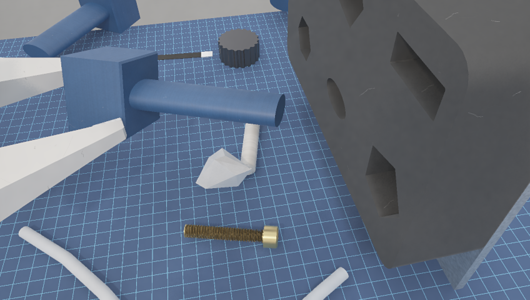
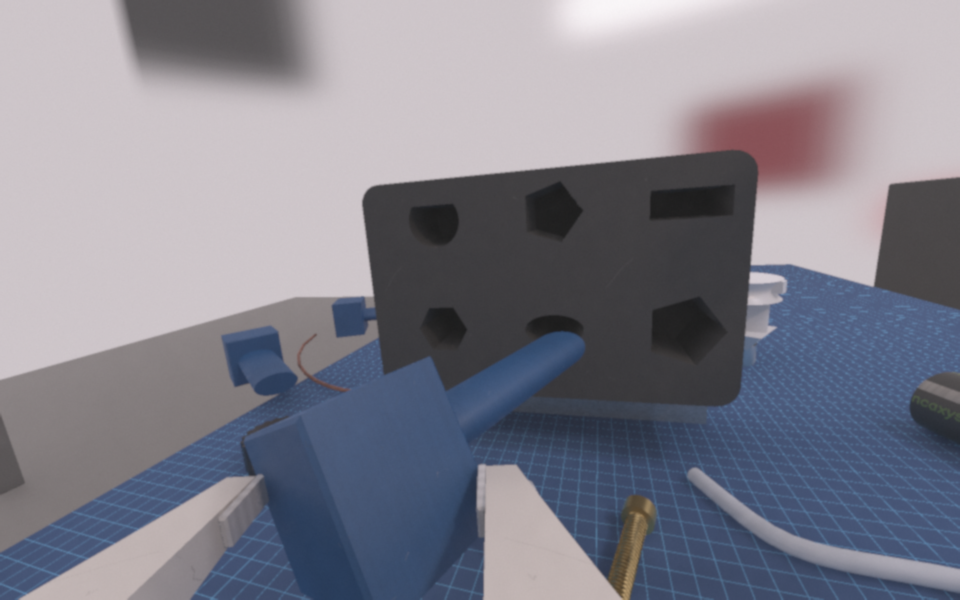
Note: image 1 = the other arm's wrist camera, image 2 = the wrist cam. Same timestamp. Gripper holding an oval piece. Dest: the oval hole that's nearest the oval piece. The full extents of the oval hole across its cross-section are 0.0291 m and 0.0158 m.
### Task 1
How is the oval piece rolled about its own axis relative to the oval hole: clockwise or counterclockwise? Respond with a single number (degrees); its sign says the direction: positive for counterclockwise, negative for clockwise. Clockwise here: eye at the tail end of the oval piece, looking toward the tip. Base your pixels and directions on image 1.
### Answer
+26
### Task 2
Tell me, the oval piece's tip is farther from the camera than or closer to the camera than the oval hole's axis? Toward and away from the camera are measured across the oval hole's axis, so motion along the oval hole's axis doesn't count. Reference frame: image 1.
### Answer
closer
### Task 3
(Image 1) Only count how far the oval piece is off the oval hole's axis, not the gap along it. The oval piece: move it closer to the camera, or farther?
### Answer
Farther
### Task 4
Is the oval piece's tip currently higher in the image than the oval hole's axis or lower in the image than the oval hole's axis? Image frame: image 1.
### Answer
lower
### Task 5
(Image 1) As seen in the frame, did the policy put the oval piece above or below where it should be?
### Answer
Below
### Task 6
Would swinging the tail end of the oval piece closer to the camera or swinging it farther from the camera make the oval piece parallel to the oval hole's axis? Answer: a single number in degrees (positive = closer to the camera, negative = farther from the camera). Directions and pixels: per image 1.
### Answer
+20
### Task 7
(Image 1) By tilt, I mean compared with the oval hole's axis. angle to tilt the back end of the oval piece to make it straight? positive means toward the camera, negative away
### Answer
+20°
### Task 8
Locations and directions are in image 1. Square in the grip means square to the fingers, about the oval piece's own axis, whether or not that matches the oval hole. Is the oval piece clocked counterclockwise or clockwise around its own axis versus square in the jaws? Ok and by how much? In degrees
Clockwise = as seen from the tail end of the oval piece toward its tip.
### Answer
counterclockwise, 26°
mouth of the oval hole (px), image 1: (335, 98)
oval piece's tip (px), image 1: (280, 110)
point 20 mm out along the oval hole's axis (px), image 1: (298, 104)
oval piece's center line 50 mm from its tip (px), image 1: (187, 99)
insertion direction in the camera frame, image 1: [0.98, -0.17, 0.13]
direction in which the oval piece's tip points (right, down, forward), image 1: [0.97, 0.13, -0.19]
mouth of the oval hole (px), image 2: (554, 330)
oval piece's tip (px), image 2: (555, 351)
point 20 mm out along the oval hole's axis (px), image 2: (551, 343)
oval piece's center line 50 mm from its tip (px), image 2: (479, 401)
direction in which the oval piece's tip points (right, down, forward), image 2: [0.64, -0.22, 0.74]
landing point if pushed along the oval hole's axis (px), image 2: (559, 330)
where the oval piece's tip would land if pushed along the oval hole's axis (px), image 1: (337, 101)
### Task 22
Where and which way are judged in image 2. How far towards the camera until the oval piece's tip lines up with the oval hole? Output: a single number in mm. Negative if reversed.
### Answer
-1
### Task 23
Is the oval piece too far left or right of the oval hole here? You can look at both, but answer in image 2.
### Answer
right
